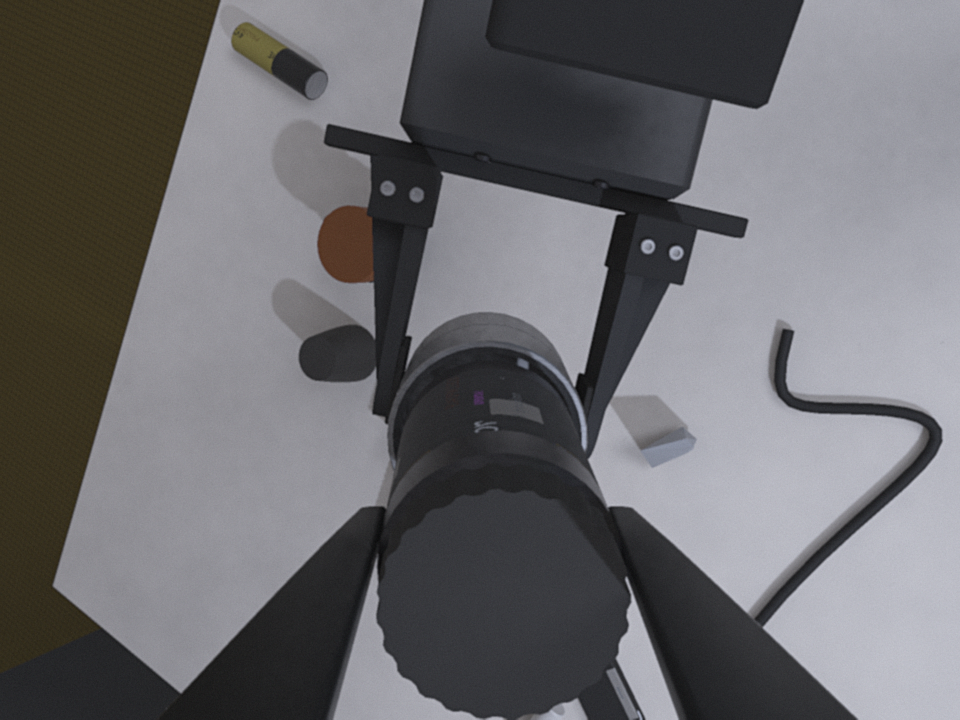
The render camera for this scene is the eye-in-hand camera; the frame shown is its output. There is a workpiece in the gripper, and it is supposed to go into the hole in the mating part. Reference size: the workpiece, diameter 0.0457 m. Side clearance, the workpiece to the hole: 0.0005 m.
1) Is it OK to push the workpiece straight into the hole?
Yes. It's lined up and straight, so guide it straight in.

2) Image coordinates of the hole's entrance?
[487, 439]

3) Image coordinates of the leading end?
[488, 441]

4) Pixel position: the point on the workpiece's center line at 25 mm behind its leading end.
[491, 476]

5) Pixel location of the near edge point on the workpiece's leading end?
[485, 366]

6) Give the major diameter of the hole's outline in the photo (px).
174 px

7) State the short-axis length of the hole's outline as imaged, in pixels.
166 px

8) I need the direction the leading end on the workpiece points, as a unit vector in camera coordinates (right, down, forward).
[-0.02, -0.24, 0.97]

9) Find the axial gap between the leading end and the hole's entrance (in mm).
0.9 mm

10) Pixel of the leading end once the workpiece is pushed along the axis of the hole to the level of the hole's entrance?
[488, 440]

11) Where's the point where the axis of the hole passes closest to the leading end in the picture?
[487, 440]
